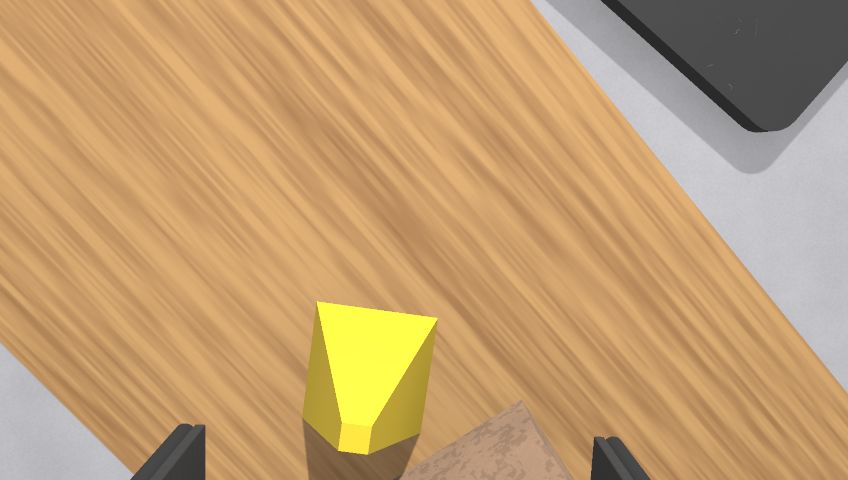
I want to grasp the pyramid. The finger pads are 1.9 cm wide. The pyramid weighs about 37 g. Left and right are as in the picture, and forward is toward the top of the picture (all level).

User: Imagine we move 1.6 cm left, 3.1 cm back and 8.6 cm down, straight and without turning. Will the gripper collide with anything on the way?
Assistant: Yes.

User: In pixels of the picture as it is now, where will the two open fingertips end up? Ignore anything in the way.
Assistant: (245, 428) and (480, 435)

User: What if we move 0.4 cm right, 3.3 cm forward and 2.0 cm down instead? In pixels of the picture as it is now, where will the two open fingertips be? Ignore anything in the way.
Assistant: (242, 301) and (587, 314)

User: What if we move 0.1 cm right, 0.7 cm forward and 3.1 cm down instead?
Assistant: (246, 383) and (562, 394)

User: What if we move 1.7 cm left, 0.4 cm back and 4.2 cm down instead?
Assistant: (197, 405) and (493, 414)

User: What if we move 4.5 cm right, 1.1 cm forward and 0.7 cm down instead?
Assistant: (400, 403) and (765, 414)

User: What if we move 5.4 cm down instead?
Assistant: (263, 379) and (541, 388)

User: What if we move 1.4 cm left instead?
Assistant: (147, 463) and (533, 474)
